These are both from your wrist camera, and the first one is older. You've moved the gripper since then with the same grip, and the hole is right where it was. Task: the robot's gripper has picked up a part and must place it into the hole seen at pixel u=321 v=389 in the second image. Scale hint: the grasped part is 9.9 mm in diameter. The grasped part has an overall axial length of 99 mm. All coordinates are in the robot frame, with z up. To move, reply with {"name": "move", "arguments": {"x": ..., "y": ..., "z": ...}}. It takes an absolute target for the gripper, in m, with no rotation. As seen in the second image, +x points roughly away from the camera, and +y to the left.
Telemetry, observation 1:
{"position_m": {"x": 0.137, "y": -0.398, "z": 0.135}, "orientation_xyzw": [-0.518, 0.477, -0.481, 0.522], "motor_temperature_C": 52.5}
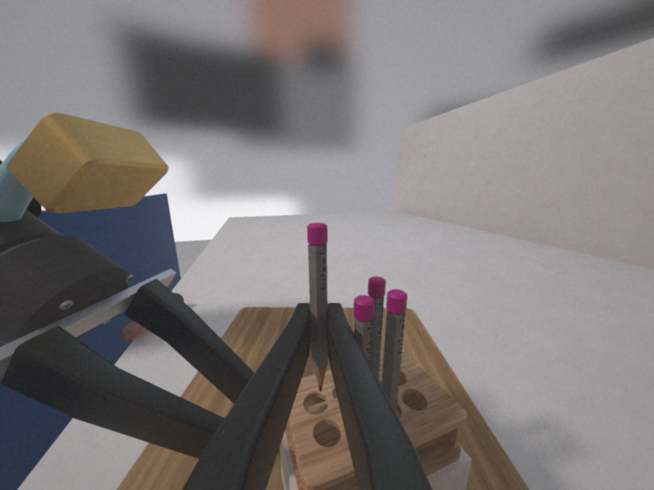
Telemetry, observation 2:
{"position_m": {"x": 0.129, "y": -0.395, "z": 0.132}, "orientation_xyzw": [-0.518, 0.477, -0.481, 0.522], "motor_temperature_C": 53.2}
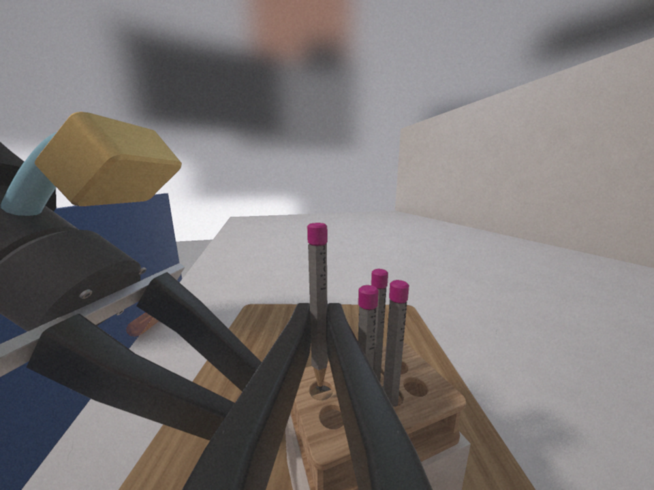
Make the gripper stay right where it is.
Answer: {"name": "move", "arguments": {"x": 0.129, "y": -0.395, "z": 0.132}}
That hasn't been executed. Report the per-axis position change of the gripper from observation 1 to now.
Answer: {"x": -0.008, "y": 0.003, "z": -0.003}
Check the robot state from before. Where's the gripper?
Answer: {"x": 0.129, "y": -0.395, "z": 0.132}
